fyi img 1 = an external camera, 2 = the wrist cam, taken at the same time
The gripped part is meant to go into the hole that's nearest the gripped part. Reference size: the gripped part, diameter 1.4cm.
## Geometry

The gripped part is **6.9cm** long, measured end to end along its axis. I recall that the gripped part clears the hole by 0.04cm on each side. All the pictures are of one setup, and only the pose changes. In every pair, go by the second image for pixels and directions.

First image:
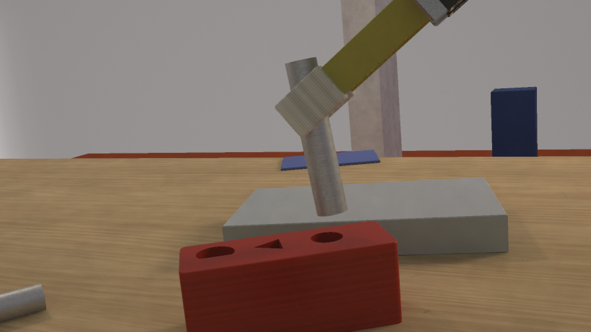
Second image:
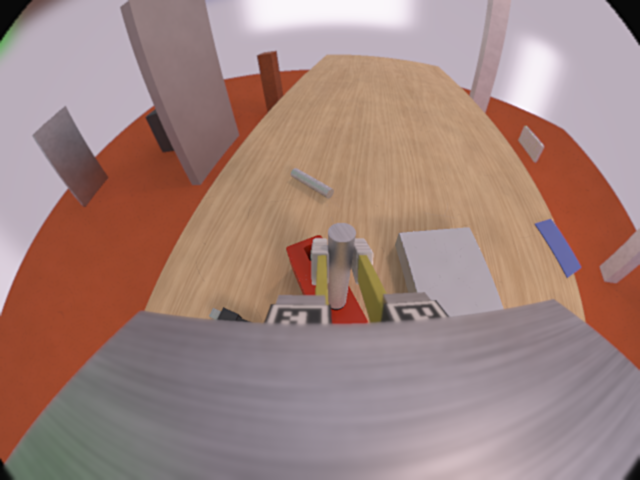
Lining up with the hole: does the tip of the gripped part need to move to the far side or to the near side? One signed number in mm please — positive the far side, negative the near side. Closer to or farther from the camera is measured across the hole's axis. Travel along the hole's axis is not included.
+3.5
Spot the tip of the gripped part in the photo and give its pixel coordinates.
x=336, y=300

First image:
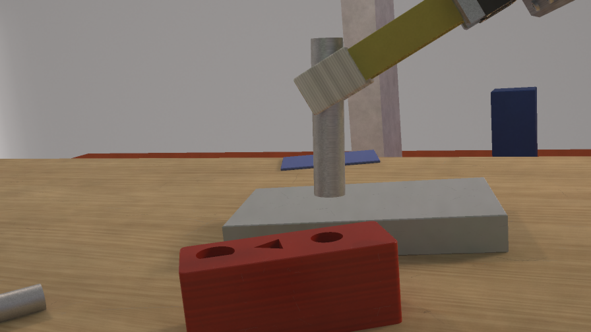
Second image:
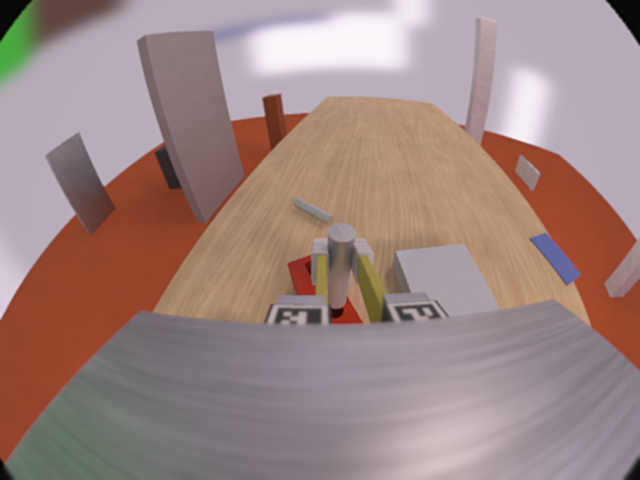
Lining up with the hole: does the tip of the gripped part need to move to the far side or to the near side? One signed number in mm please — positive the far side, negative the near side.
+2.6
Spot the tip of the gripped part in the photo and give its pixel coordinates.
x=336, y=300

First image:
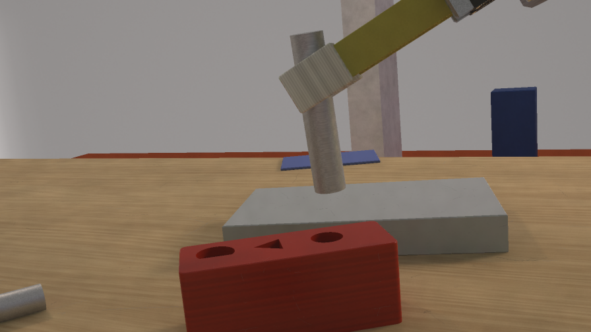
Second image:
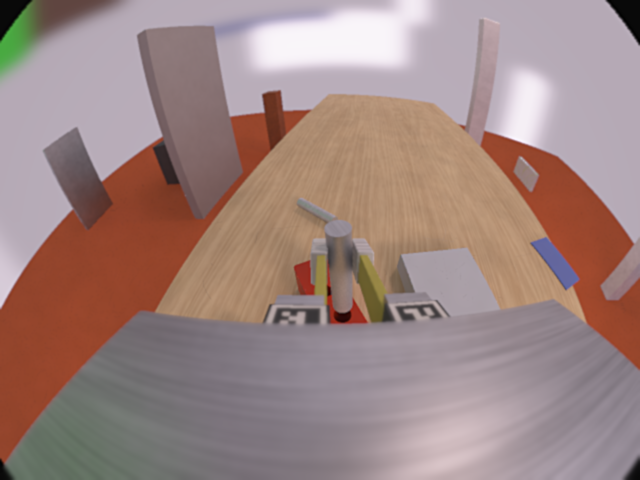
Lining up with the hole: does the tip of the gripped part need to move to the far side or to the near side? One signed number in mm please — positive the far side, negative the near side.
+3.7
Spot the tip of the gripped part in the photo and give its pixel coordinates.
x=342, y=304
